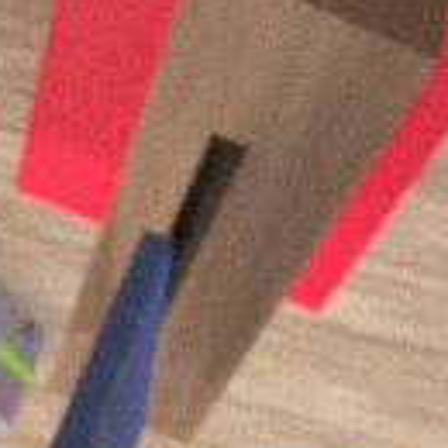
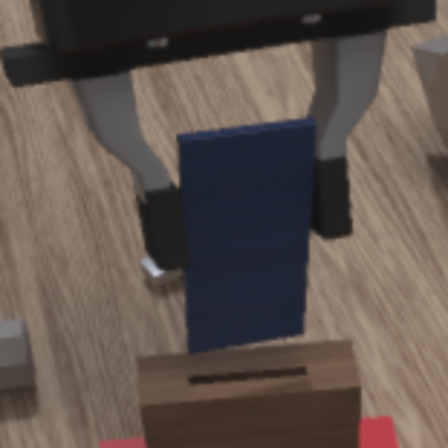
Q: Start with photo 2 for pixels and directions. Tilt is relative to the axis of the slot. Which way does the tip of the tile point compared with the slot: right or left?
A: Left

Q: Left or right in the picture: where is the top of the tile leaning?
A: Right

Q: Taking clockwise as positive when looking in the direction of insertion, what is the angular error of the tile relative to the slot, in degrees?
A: -11°

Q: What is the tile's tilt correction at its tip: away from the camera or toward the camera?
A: The tip needs 3° toward the camera.

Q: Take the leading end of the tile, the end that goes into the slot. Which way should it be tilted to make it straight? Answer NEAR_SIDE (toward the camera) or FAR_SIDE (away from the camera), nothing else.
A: NEAR_SIDE

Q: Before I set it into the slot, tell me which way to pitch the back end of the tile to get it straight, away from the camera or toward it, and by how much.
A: Away from the camera by 3°
